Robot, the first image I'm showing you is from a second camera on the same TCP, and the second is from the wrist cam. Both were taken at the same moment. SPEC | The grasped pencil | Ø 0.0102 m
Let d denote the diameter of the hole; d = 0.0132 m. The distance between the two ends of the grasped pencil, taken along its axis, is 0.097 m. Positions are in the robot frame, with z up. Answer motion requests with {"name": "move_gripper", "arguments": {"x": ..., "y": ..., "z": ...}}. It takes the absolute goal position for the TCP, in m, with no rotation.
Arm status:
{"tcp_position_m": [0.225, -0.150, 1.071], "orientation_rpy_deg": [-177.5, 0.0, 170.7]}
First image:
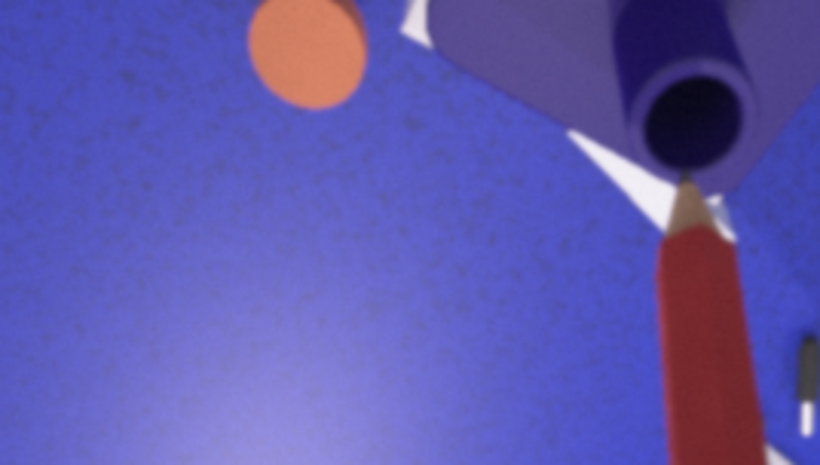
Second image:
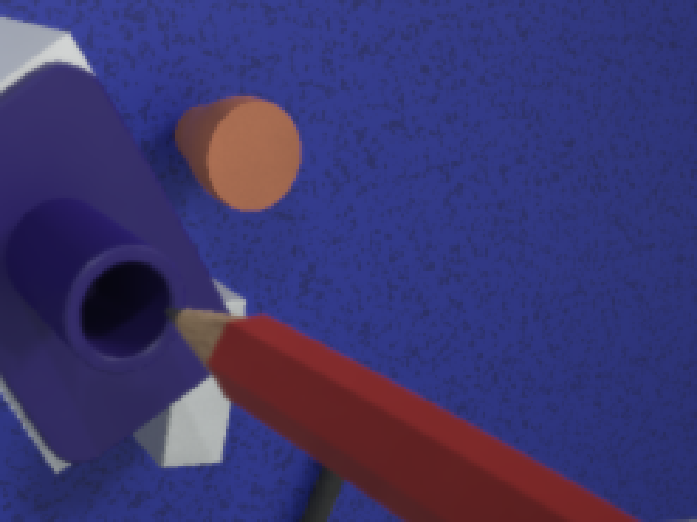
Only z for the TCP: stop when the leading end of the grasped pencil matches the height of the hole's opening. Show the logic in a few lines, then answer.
Now at [0.225, -0.150, 1.071]
Move by [0.000, 0.000, -0.007]
x: 0.225 + 0.000 = 0.225
y: -0.150 + 0.000 = -0.150
z: 1.071 - 0.007 = 1.064
Answer: {"name": "move_gripper", "arguments": {"x": 0.225, "y": -0.150, "z": 1.064}}
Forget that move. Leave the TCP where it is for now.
{"name": "move_gripper", "arguments": {"x": 0.225, "y": -0.150, "z": 1.071}}
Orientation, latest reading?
[-177.5, 0.0, 170.7]
